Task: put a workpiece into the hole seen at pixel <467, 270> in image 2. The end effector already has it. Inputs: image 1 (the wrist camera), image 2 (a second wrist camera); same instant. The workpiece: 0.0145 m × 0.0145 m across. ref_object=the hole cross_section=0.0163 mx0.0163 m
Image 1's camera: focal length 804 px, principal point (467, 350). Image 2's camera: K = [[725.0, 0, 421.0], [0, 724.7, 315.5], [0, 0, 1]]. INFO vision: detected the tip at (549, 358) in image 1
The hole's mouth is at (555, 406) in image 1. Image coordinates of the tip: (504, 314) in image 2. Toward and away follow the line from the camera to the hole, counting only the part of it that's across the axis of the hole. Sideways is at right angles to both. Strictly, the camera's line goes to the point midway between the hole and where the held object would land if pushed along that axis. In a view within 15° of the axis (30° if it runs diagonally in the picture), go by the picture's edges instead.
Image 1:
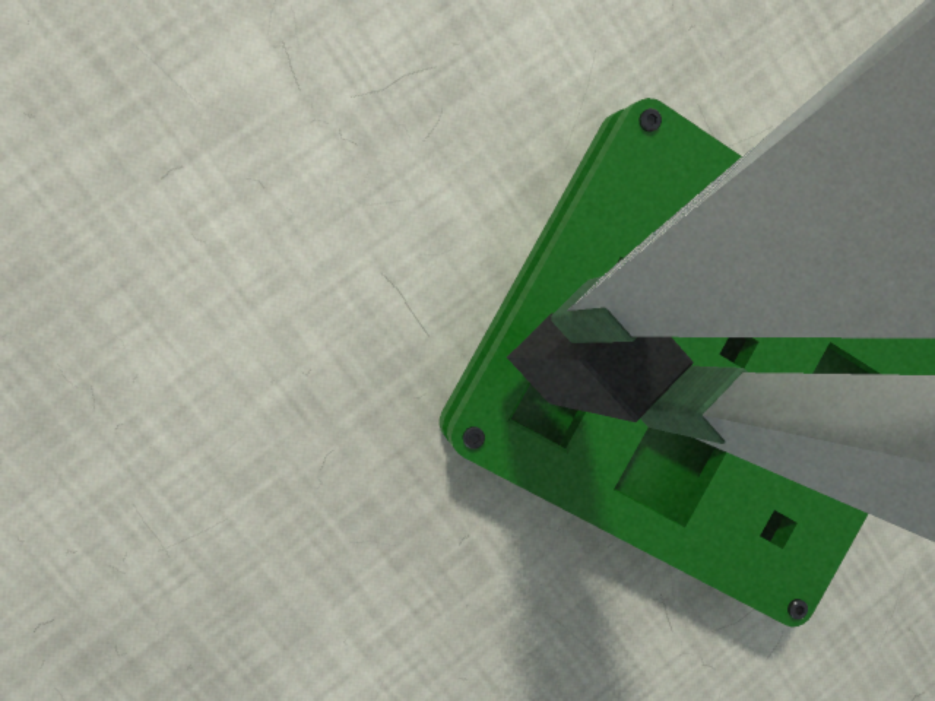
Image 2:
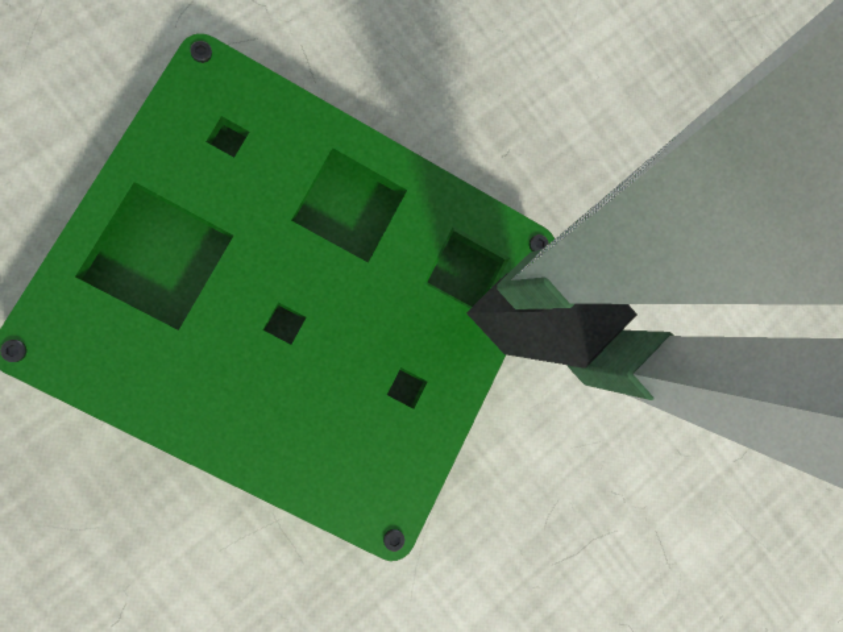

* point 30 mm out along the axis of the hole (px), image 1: (598, 430)
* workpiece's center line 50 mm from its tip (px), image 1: (637, 361)
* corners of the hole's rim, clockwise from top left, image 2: (454, 229), (505, 258), (480, 310), (427, 281)
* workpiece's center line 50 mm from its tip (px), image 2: (587, 313)
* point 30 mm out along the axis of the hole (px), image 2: (500, 248)
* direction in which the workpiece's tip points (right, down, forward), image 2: [-0.19, 0.00, 0.98]
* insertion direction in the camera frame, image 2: [-0.20, 0.11, 0.97]
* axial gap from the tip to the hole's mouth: 12.9 mm
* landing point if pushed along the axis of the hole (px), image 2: (489, 319)
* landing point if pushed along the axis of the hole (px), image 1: (533, 352)
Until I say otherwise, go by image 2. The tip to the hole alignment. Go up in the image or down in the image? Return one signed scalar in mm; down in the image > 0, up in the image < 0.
-14.6
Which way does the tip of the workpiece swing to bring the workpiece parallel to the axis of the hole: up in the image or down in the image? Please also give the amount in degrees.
down, 5°
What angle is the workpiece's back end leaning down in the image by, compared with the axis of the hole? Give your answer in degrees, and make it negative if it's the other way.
+5
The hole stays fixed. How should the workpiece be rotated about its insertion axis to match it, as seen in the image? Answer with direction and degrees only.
counterclockwise 18 degrees
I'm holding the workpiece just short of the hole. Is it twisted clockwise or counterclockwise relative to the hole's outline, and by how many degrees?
Clockwise, 18 degrees.
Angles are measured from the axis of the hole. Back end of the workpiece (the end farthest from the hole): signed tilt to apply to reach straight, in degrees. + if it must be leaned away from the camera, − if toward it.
3°
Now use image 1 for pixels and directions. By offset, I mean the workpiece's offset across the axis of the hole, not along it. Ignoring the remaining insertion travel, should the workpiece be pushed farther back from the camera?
Yes.
